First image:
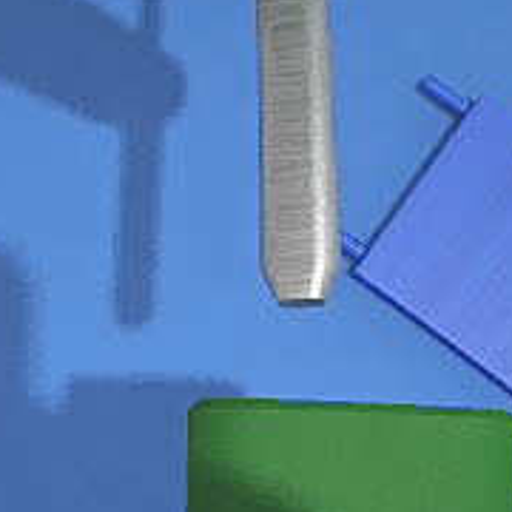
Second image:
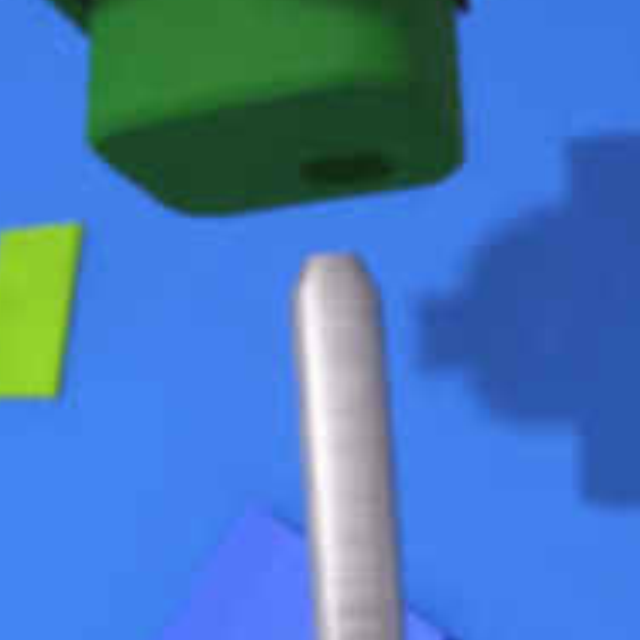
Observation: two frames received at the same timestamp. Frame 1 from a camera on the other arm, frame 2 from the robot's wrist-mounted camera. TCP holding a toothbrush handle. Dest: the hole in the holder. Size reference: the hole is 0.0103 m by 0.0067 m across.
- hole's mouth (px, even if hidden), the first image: (295, 408)
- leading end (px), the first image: (301, 303)
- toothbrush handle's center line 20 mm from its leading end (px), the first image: (297, 144)
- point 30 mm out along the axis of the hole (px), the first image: (298, 157)
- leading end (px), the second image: (331, 257)
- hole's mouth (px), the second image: (346, 170)
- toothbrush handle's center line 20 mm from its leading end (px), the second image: (348, 457)
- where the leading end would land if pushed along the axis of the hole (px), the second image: (330, 152)
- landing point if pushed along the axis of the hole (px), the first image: (299, 406)

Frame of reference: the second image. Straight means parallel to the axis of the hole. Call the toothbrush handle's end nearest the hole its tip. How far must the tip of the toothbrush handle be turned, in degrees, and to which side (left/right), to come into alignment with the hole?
4.2 degrees, right

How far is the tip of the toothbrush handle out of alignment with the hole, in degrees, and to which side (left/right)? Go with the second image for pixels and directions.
4.2 degrees, left

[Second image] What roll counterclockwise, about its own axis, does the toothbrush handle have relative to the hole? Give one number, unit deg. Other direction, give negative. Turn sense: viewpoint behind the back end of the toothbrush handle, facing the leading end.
-18.8

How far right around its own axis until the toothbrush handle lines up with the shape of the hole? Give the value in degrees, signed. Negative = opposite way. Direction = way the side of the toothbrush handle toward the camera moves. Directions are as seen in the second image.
-18.8

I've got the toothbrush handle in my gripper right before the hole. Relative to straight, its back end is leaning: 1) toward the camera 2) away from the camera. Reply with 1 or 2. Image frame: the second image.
2

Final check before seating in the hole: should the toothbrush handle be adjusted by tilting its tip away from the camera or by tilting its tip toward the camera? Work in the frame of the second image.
It should be adjusted by tilting its tip 9.2° away from the camera.

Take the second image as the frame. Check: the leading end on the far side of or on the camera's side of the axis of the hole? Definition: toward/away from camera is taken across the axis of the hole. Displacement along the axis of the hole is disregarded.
camera's side
